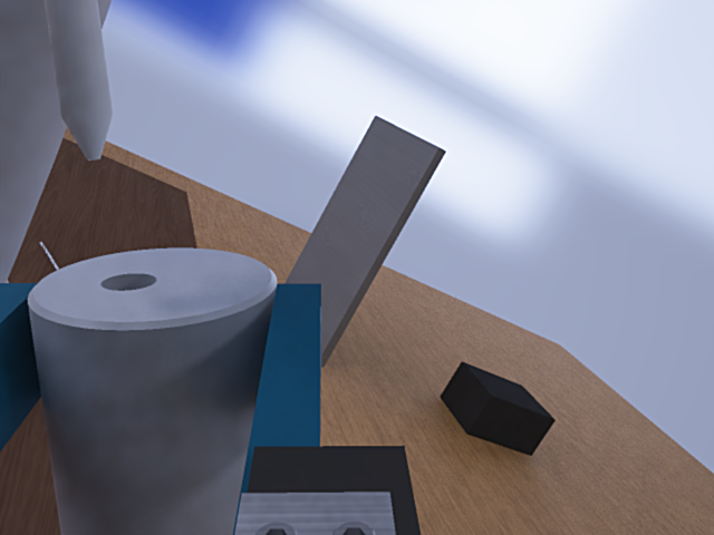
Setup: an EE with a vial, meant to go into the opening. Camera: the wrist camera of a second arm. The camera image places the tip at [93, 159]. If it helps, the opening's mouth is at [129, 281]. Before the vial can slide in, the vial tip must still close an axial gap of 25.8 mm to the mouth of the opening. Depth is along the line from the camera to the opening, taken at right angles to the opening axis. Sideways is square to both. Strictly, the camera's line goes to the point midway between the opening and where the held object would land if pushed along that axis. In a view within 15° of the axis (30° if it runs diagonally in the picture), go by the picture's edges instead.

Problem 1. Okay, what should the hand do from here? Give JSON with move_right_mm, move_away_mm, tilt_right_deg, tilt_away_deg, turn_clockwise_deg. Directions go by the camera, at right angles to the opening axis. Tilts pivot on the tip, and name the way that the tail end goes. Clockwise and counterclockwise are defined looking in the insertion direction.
{"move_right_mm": 4.2, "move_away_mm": 7.2, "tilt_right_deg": 2, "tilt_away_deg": -12, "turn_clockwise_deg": 0}

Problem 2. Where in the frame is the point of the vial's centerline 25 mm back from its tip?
[73, 14]

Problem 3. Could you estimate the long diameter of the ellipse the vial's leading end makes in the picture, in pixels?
13 px

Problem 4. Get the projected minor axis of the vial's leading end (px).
1 px

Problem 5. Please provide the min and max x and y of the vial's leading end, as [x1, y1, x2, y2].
[87, 159, 100, 160]

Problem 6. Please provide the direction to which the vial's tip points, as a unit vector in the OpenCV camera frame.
[0.09, 0.99, 0.12]

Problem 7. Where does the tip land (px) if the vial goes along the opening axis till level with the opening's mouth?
[107, 295]

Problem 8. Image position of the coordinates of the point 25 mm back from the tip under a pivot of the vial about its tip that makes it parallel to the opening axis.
[78, 9]
